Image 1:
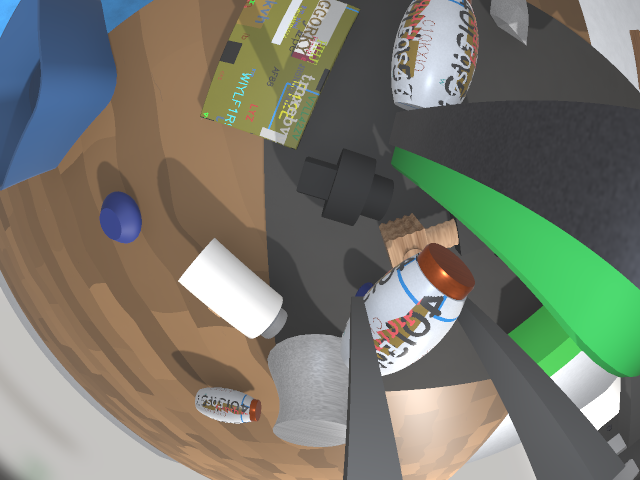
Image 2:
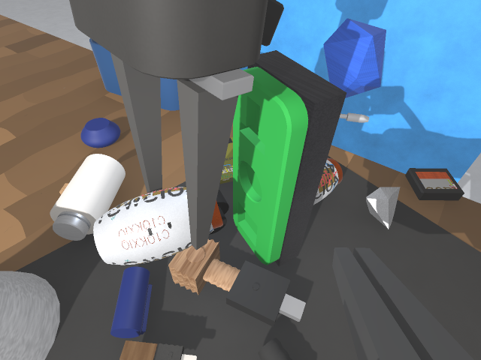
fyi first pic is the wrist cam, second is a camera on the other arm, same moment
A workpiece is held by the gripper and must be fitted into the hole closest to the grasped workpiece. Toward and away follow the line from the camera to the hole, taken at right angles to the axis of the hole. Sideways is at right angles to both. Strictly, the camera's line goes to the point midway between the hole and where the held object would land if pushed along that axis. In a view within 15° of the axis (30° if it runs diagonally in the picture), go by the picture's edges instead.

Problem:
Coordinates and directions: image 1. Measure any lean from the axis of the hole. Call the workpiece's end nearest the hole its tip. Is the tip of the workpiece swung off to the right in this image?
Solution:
Yes.
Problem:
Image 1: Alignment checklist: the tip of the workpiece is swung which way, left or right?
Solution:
right
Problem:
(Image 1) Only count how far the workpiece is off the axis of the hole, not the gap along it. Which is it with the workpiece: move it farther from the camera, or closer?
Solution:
Move it closer to the camera, 7.3 mm.
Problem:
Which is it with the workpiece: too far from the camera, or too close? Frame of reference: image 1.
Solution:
Too far from the camera, 7.3 mm.
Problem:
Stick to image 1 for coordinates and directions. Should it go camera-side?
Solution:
Yes.
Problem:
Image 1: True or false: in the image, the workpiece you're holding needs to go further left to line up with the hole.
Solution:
False
